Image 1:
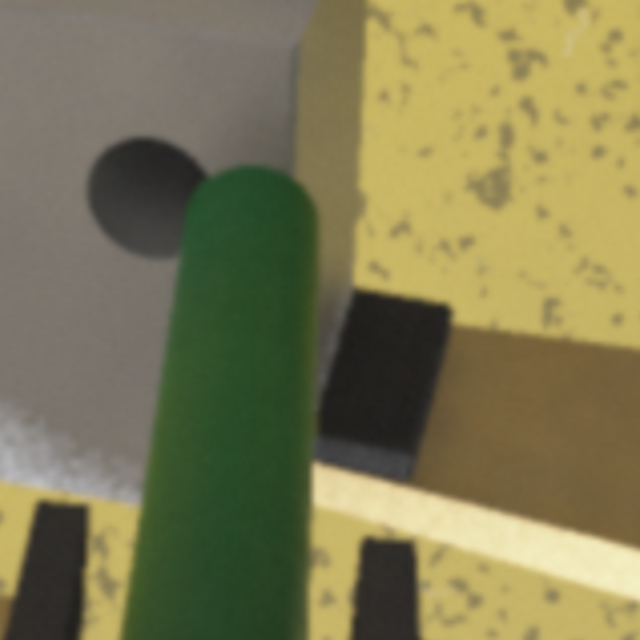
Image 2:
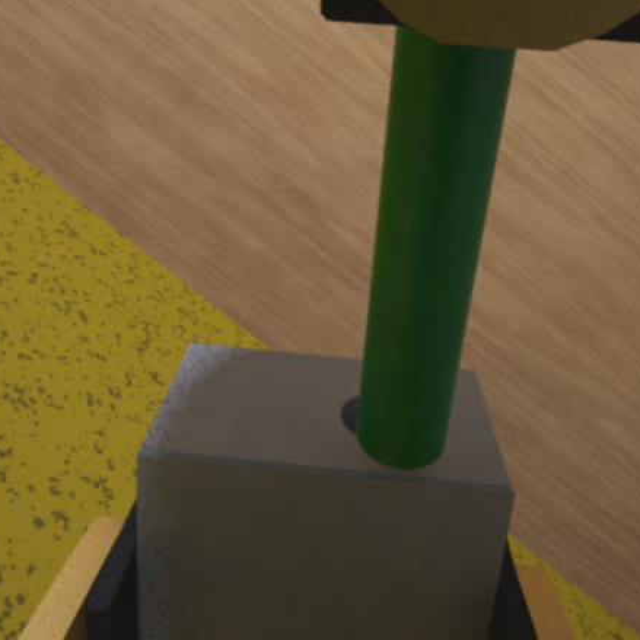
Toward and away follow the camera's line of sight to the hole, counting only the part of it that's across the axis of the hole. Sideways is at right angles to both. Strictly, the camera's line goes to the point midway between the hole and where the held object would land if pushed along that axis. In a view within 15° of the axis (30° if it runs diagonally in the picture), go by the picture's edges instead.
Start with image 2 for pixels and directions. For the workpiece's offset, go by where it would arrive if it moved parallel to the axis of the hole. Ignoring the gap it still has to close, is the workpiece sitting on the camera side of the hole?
Yes

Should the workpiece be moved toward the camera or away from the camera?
away from the camera

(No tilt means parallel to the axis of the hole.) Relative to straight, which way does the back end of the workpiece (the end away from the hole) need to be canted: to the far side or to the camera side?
Far side

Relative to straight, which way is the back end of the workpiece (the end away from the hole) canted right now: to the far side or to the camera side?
Camera side

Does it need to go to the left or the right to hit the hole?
left
